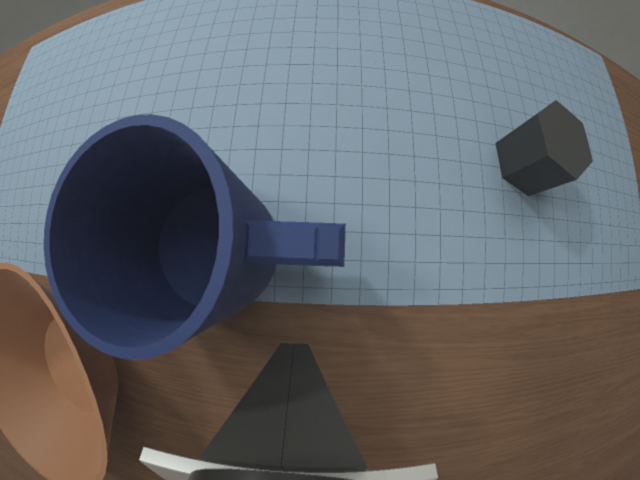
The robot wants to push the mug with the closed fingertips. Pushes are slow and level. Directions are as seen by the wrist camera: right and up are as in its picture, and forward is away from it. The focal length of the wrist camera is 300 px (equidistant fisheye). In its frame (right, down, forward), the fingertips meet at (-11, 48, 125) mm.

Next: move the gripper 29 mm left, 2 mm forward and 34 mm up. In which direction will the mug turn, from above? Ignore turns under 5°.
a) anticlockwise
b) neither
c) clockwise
b
